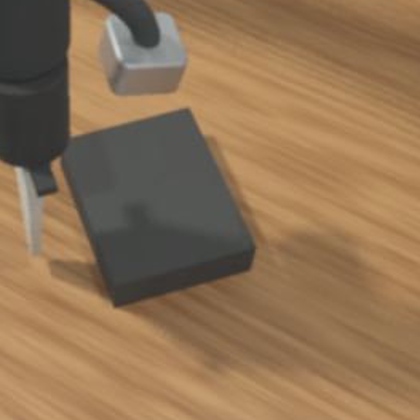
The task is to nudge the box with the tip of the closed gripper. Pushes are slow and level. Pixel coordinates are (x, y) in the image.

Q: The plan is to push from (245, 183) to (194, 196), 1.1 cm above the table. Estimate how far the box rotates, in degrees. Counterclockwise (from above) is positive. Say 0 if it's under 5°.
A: 0
